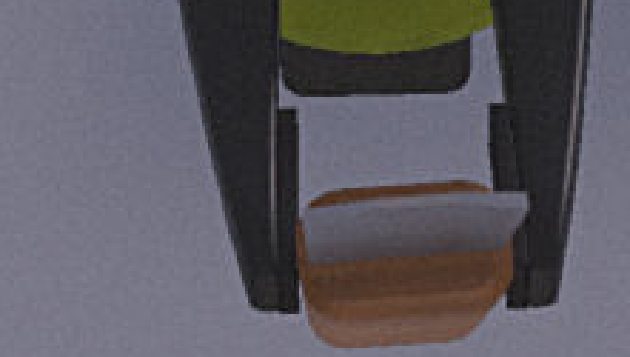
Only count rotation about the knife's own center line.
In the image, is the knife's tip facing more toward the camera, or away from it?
Toward
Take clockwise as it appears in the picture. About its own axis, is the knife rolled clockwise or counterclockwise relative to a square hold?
Counterclockwise
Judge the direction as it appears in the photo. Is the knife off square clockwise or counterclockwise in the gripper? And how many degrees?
Counterclockwise, 3 degrees
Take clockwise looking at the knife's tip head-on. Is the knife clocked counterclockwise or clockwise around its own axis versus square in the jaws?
Counterclockwise
